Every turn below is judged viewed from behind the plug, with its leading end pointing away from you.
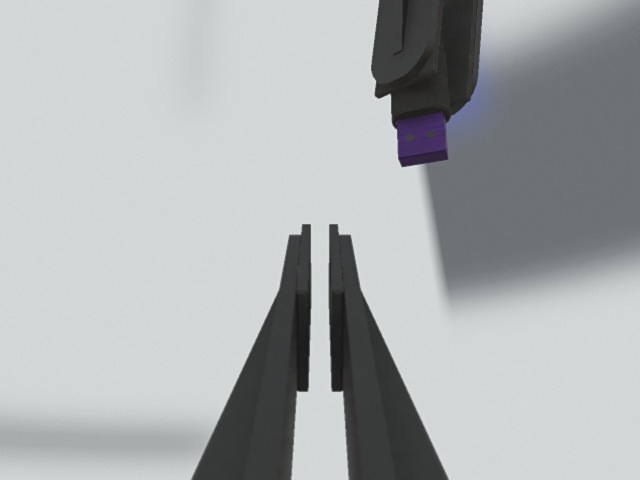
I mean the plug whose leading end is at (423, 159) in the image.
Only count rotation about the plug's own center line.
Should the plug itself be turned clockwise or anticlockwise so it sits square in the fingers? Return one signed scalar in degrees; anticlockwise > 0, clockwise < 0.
-26
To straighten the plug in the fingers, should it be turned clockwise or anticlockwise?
clockwise
